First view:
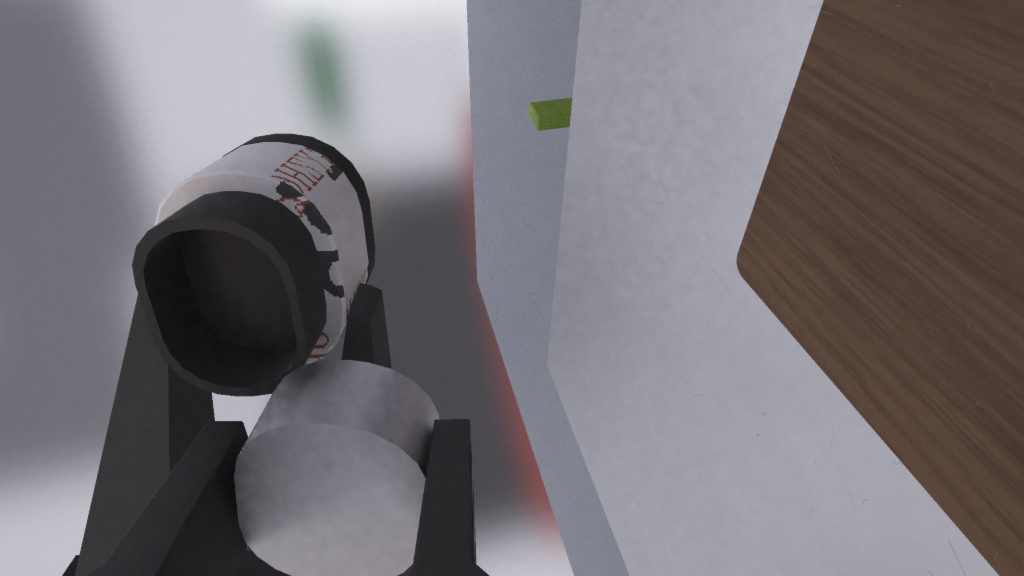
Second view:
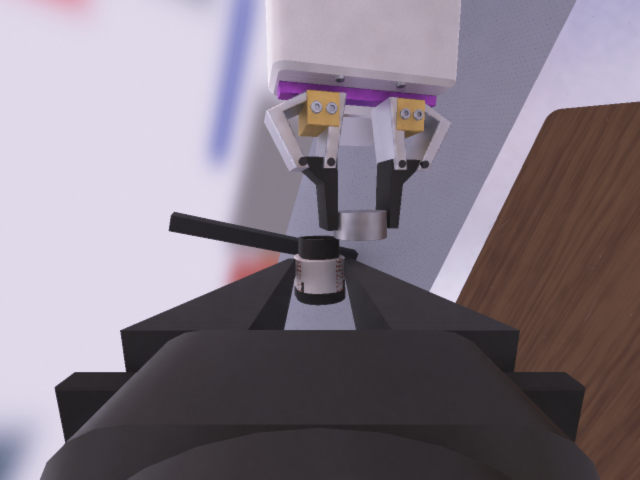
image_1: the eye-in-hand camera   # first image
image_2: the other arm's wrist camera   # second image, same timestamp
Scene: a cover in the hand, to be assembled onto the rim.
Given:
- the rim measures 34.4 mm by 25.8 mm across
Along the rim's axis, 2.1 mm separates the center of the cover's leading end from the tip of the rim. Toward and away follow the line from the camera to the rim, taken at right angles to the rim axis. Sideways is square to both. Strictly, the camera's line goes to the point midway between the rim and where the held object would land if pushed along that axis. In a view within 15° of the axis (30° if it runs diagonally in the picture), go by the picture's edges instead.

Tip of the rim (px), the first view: (222, 314)
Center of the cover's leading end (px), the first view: (355, 443)
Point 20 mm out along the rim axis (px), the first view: (158, 387)
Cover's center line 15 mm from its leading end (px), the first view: (332, 510)
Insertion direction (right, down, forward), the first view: [-0.01, -0.46, 0.89]
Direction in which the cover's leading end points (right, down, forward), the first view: [0.01, -0.50, 0.86]
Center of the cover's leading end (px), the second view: (358, 236)
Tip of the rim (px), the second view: (318, 237)
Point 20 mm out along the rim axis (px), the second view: (317, 208)
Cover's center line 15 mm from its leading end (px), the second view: (358, 211)
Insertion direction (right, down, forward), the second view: [0.02, 1.00, 0.10]
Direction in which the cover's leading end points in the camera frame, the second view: [0.03, 0.99, 0.15]
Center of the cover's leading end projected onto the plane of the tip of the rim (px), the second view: (358, 239)
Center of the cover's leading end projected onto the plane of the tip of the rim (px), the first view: (357, 435)
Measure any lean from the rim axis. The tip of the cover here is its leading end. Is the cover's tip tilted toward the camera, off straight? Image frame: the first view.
Yes.
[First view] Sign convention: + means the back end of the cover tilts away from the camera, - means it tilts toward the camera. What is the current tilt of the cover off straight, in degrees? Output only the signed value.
+3
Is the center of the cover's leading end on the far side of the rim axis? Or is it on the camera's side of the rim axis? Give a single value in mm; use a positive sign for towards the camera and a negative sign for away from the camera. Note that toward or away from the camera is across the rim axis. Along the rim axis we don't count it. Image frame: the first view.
-12
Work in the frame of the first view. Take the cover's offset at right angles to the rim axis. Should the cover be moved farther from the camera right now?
No
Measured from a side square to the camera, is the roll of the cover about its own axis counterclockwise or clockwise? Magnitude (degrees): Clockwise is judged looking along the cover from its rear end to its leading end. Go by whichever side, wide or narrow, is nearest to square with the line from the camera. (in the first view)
Counterclockwise, 11°
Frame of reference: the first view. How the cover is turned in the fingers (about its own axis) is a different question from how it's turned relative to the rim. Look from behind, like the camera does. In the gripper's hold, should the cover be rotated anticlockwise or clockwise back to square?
It should be rotated anticlockwise by 10 degrees.
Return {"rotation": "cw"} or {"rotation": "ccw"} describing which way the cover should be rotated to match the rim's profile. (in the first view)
{"rotation": "ccw"}
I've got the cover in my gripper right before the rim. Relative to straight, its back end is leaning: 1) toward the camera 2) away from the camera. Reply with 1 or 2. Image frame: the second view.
1
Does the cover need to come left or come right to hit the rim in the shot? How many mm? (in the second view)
Left, 26 mm
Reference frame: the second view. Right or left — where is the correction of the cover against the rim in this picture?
Left
